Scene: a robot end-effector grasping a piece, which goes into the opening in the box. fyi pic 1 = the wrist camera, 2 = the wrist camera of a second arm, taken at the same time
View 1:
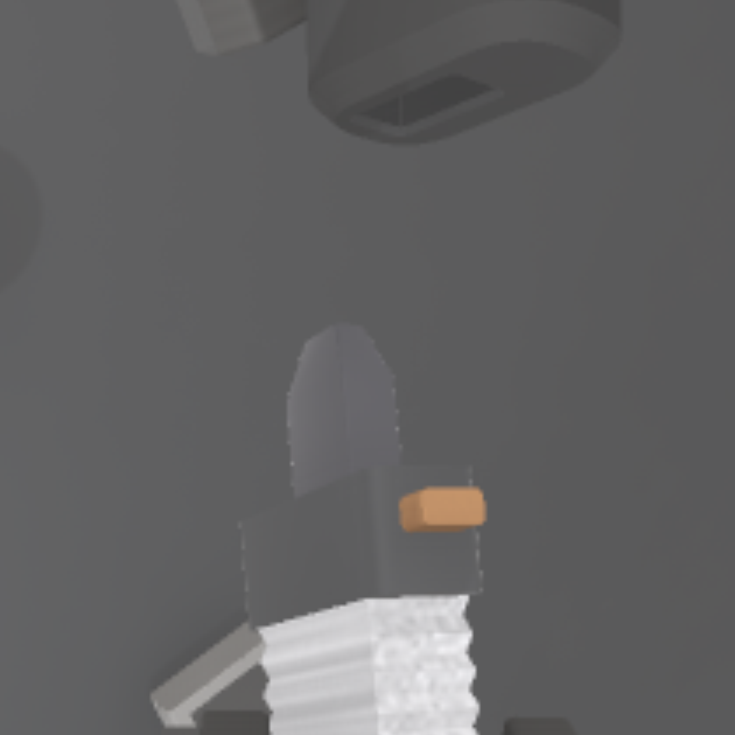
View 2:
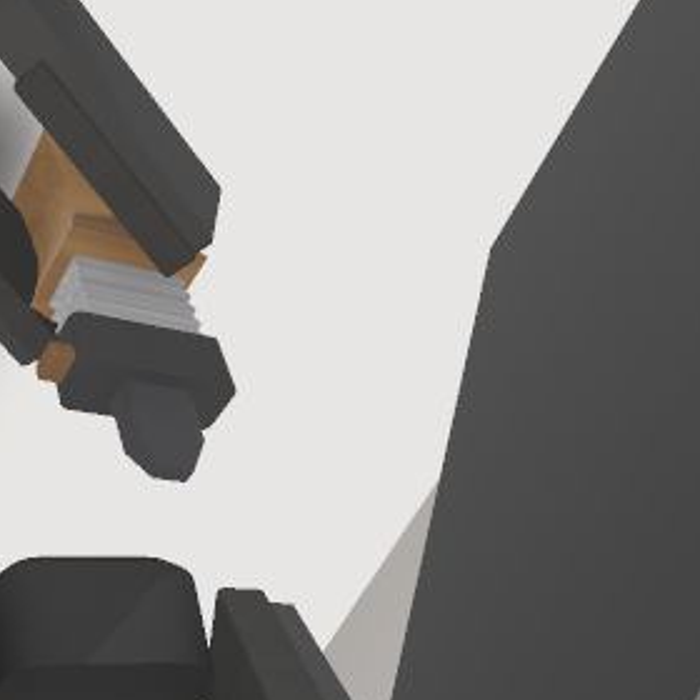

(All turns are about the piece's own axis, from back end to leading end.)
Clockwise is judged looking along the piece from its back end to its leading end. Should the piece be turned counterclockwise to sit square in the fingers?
Yes
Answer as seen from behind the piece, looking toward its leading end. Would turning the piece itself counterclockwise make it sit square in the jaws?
Yes
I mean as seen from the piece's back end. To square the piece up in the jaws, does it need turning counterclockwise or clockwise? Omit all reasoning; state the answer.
Counterclockwise
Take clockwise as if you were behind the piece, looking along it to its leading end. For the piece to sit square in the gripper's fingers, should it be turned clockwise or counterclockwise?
Counterclockwise
